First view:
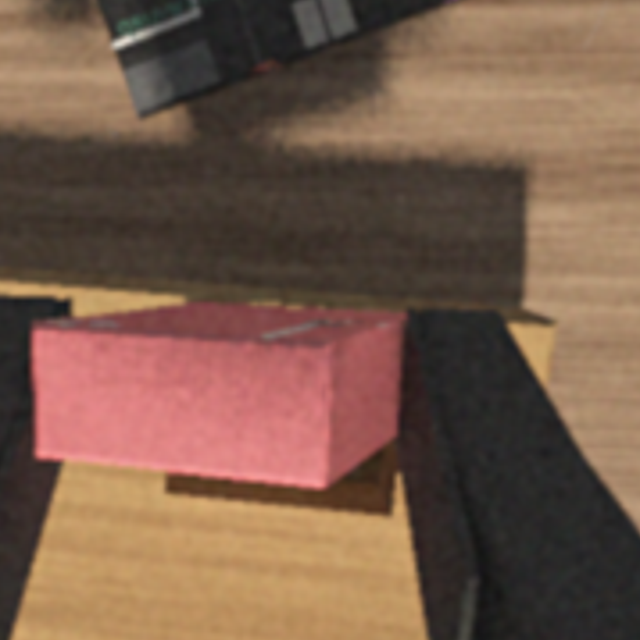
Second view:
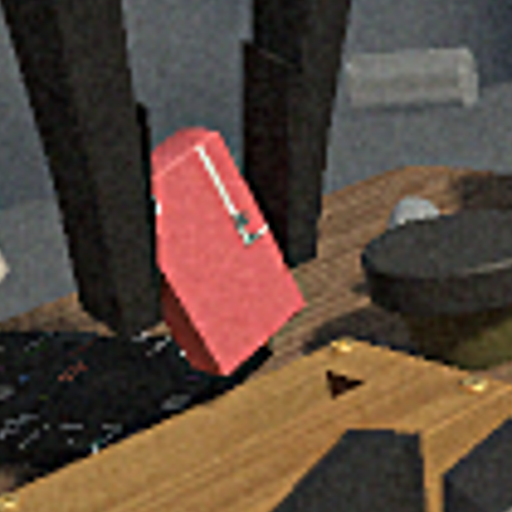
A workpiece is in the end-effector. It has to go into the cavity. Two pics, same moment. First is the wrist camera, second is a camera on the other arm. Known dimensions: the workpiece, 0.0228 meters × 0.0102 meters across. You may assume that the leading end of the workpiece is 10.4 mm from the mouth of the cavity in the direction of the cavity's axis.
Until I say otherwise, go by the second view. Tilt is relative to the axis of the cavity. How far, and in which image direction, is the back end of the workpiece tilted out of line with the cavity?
14° to the left
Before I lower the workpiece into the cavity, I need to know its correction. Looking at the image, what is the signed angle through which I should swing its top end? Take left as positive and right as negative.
-14°
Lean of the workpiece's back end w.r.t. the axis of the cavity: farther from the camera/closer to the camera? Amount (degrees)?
9° closer
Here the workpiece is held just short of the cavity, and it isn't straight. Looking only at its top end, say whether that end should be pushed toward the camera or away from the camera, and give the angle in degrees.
Away from the camera, 9°
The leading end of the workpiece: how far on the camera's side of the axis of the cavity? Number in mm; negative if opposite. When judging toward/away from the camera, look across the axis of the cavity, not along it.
-10
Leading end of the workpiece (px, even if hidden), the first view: x=302, y=358
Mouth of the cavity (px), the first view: x=282, y=451
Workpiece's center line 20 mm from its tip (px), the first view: x=242, y=378
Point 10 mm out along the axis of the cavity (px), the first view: x=284, y=470
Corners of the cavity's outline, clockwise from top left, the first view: x=172, y=386, x=405, y=407, x=392, y=517, x=163, y=494
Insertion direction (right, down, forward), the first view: [0.14, -0.15, 0.98]
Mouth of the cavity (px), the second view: x=296, y=400
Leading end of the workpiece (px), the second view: x=251, y=337
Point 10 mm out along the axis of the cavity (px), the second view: x=285, y=351
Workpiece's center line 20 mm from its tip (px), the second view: x=201, y=249
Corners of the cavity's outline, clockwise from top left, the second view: x=225, y=418, x=325, y=370, x=365, y=382, x=264, y=433
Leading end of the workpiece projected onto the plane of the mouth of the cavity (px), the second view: x=263, y=386
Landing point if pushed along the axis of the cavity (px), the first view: x=299, y=347
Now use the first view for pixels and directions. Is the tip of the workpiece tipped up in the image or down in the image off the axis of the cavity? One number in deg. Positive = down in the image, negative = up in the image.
1
